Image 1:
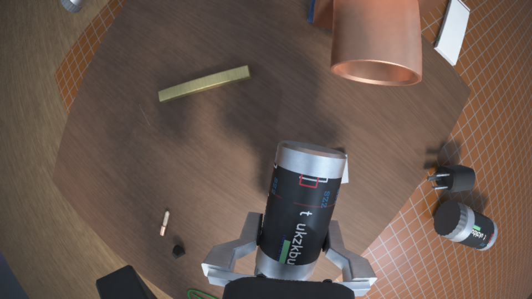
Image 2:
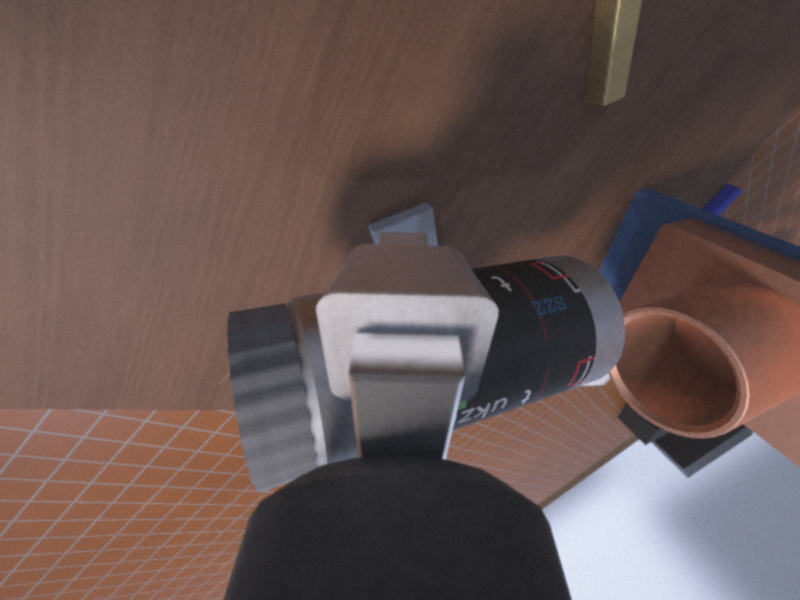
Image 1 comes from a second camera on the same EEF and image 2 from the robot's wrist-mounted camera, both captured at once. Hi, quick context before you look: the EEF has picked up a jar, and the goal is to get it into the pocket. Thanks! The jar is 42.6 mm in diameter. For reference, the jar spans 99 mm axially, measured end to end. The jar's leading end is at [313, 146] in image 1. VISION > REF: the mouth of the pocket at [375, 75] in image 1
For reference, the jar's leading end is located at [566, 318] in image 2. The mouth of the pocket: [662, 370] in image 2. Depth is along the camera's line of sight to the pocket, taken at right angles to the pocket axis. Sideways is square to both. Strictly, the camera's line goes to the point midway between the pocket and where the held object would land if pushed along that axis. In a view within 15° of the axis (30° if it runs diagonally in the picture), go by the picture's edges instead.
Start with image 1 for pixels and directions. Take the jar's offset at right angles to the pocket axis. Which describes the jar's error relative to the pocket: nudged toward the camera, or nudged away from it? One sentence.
It's nudged away from the camera.

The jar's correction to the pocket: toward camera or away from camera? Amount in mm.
Toward camera, 8 mm.

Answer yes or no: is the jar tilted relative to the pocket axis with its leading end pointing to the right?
Yes

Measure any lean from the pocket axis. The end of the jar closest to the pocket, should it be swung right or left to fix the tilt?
It should be swung left.
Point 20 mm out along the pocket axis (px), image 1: [373, 110]
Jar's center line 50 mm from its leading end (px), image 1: [296, 221]
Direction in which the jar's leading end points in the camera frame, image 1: [0.18, -0.97, -0.14]
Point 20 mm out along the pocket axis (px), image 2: [625, 385]
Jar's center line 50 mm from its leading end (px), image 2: [434, 350]
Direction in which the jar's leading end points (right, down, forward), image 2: [0.92, -0.17, 0.35]
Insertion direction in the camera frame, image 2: [0.93, -0.22, 0.30]
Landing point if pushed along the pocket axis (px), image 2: [660, 289]
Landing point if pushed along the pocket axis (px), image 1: [321, 72]
